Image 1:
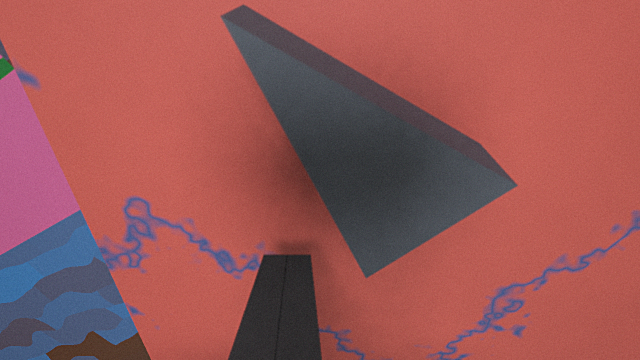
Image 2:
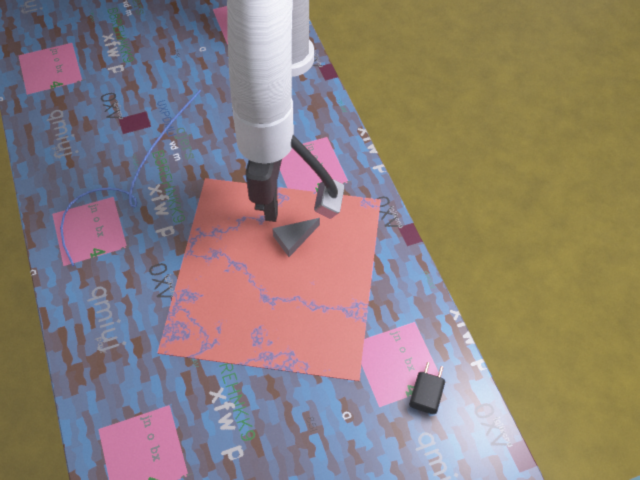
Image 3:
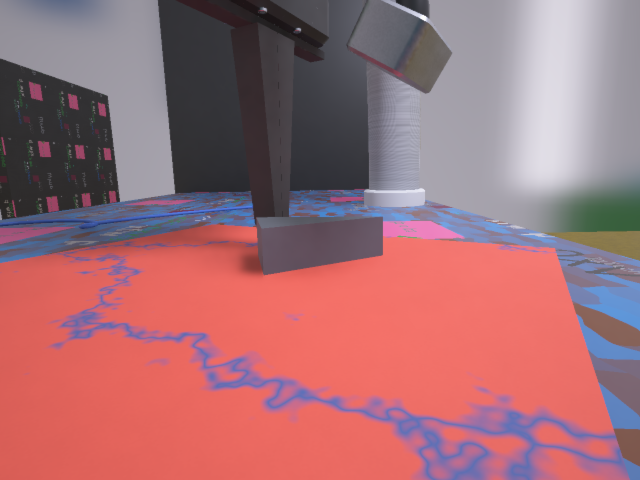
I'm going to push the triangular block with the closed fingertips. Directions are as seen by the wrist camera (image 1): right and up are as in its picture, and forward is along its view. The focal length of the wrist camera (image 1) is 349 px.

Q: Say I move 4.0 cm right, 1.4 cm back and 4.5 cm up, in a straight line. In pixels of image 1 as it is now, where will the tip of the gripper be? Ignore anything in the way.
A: [431, 117]

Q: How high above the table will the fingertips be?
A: 0.3 cm

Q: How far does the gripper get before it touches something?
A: About 1.5 cm
